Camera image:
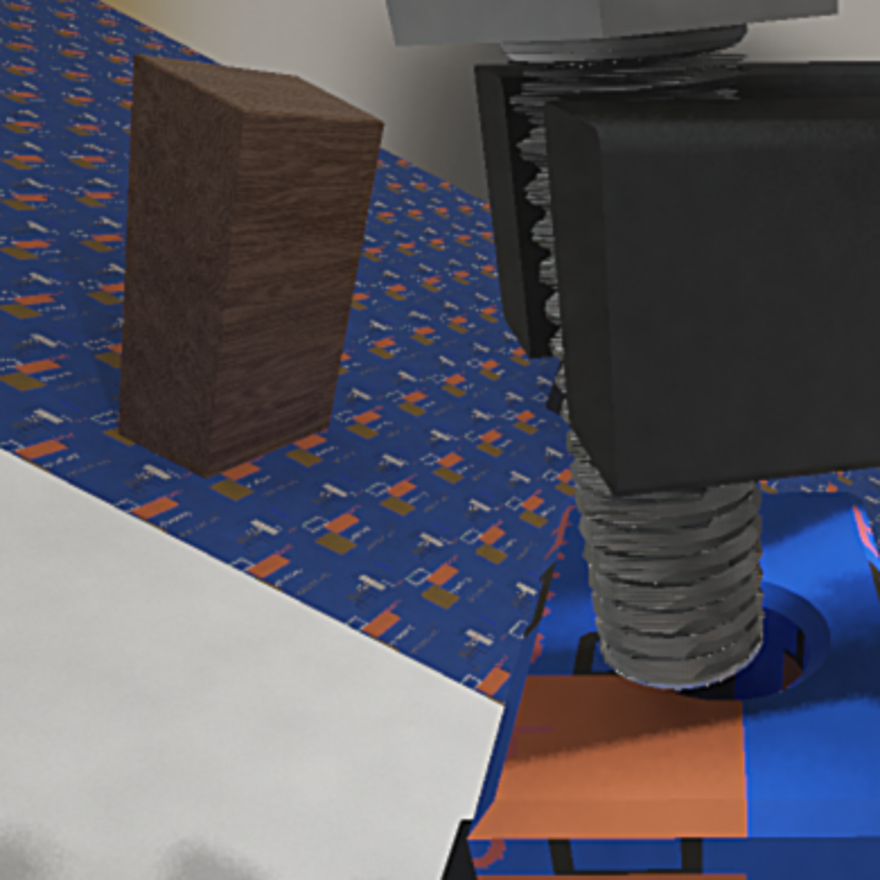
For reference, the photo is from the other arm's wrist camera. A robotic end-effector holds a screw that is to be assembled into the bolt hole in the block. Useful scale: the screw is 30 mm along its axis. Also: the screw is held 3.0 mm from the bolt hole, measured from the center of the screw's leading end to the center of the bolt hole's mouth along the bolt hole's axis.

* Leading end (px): (682, 640)
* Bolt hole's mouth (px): (724, 632)
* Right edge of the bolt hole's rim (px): (810, 631)
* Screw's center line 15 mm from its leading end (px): (652, 319)
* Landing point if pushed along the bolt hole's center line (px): (684, 689)
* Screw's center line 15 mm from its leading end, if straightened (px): (671, 318)
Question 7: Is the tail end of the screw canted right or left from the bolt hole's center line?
Left
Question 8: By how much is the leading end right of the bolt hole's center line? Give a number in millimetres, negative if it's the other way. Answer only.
-2.2
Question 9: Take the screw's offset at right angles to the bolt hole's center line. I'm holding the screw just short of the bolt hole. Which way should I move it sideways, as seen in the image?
Right.
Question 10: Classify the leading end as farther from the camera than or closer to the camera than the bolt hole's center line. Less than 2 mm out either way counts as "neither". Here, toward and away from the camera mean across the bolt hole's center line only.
Closer
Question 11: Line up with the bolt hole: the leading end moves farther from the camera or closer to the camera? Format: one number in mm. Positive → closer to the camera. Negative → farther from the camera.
-4.8
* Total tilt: 3 degrees
